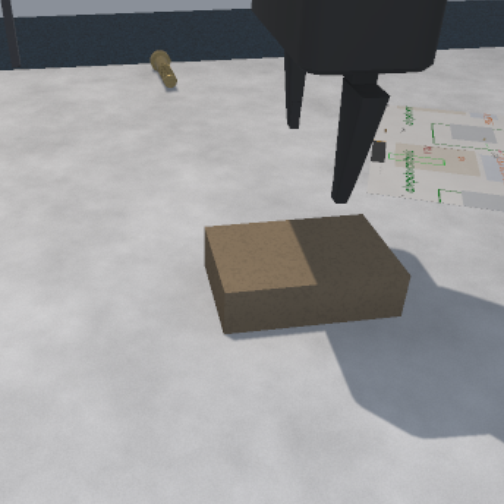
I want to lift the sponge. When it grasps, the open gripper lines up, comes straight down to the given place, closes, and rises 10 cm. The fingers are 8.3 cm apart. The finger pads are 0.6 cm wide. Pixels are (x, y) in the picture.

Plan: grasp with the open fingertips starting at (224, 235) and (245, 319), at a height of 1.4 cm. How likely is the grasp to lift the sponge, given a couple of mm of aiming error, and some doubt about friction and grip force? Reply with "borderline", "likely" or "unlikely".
likely
